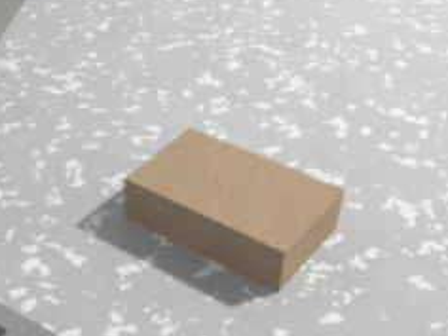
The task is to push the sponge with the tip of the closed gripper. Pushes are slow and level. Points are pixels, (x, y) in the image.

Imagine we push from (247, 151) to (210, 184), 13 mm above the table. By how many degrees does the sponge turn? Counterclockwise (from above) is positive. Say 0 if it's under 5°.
25
